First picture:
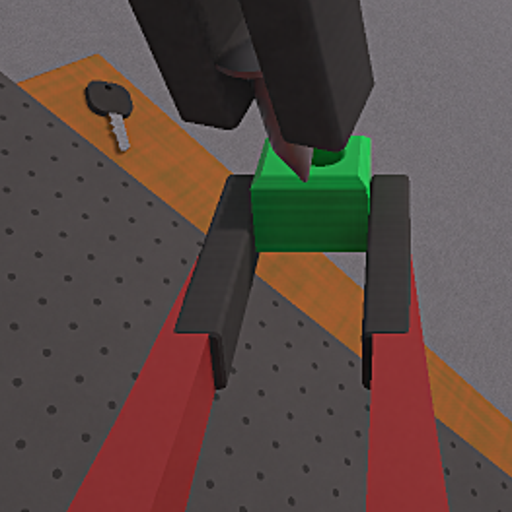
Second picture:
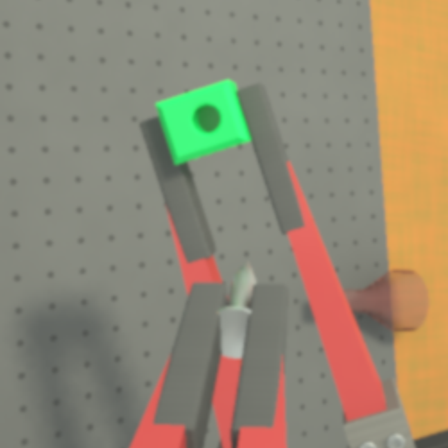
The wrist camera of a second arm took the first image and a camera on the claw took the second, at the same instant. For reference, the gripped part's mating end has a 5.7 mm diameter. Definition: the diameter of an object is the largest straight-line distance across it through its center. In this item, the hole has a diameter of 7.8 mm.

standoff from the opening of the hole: 19.5 mm

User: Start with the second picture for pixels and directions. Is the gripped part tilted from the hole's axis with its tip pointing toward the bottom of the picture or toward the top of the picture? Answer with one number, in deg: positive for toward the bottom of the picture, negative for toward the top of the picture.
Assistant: -21

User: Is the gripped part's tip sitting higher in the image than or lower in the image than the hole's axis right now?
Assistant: lower
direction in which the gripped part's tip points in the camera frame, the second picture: [0.03, -0.41, 0.91]
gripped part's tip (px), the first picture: (305, 179)
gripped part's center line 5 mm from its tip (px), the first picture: (298, 157)
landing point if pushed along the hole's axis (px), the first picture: (311, 292)
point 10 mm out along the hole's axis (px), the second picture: (199, 119)
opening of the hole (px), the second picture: (205, 119)
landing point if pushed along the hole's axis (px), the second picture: (255, 248)

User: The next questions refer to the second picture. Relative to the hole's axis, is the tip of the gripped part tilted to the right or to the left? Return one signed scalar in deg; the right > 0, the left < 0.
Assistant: 0
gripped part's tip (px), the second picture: (247, 262)
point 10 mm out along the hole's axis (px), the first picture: (320, 107)
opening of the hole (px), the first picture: (322, 153)

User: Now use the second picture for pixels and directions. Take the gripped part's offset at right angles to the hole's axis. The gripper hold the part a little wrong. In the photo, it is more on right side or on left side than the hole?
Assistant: Right side

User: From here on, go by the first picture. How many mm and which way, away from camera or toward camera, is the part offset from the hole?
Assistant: 37.6 mm toward the camera.

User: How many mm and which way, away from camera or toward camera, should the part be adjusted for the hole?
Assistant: 37.6 mm away from the camera.
